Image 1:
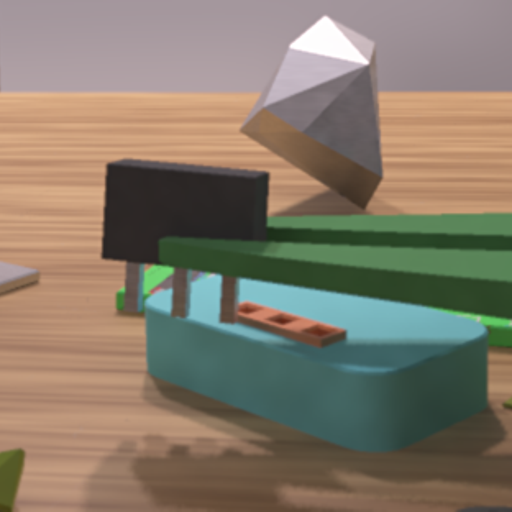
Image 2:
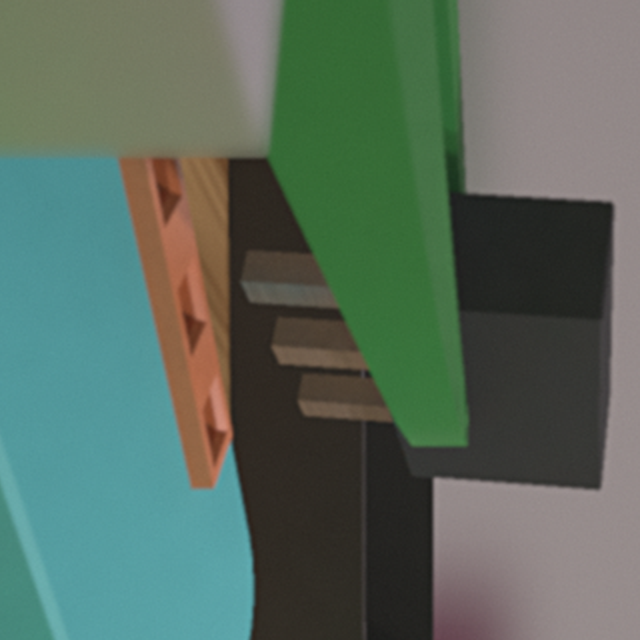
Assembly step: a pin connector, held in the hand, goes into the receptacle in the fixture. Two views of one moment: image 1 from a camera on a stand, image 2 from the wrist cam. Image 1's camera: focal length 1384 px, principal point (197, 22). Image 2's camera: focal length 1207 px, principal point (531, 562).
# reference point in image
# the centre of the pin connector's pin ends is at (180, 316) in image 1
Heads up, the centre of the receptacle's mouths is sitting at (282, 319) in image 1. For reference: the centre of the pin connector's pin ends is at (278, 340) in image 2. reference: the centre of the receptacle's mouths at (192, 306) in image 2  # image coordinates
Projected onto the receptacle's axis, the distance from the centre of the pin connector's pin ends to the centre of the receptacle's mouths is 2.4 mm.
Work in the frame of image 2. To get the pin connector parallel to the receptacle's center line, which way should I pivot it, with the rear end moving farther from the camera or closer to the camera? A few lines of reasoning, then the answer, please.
If it were straight, the pin connector would be seen about 78° from end-on
It's seen about 73° from end-on
Its rear end leans 78 - 73 = 5° closer to the camera, so its leading end points farther from the camera
=> farther
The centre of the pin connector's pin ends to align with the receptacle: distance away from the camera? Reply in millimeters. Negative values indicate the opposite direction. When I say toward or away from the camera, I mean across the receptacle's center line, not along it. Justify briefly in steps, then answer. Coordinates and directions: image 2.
Image 2: leading end at (278, 340), receptacle at (192, 306)
Image 1: leading end at (180, 316), receptacle at (282, 319)
Let g be the gap along the axis, d the offset away from image 2's camera, and s the offset downward in image 2
s ≈ 3.2 mm
In image 2 it looks 8.8 mm out along the axis: 0.96 g + 0.27 d = 8.8
In image 1 it looks -24.4 mm across the axis (right is positive): -0.95 d - 0.31 s = -24.4
Solving: g = 2.2 mm, d = 24.6 mm
=> -24.6
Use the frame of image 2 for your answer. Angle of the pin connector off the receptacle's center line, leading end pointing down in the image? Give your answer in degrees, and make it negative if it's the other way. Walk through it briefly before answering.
Leading end at (278, 340)
30 mm back along its center line: (553, 359)
If it were straight, that would be at (555, 340)
The difference has a component of 18.2 px down in the image
At about 9.44 px/mm, that's 18.2 / 9.44 = 1.9 mm
Its rear end leans asin(1.9 / 30) = 4° that way, so its leading end points up in the image
=> -4
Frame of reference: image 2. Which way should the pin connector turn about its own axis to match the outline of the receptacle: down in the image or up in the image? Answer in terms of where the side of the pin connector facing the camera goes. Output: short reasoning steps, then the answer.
Across its leading end, its midline runs from (275, 354) to (281, 326)
Matched to the receptacle, that would run from (274, 348) to (283, 332)
So it's rolled about 29° down in the image
=> up
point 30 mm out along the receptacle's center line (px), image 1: (279, 197)
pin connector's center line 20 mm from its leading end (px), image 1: (184, 232)
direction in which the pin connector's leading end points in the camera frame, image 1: [-0.05, 1.00, 0.02]
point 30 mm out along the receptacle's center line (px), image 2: (533, 306)
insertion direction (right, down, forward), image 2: [-1.00, 0.00, 0.00]
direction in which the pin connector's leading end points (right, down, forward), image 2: [-0.99, -0.08, 0.08]
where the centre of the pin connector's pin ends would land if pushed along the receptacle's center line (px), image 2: (256, 340)
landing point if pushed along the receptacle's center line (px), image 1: (180, 325)
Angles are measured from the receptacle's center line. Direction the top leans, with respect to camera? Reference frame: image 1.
Away from the camera.
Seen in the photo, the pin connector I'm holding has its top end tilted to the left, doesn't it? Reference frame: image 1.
No
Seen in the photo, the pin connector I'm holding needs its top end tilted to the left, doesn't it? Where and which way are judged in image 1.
Yes
